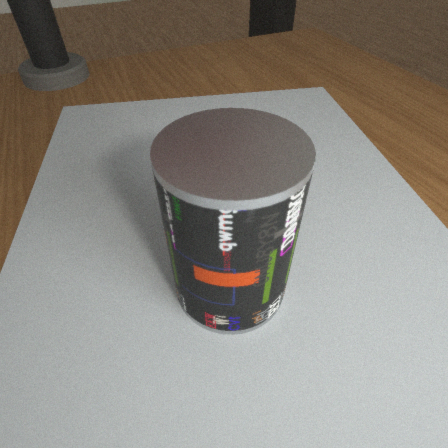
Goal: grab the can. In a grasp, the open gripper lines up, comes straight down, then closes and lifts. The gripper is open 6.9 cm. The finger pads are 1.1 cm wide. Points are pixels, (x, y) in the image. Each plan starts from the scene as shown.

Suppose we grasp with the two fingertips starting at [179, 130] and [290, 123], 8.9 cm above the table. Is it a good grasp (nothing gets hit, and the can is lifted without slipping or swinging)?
No

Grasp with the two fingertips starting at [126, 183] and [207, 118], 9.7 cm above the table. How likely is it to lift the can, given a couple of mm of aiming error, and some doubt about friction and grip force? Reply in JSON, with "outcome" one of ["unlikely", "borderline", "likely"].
{"outcome": "unlikely"}
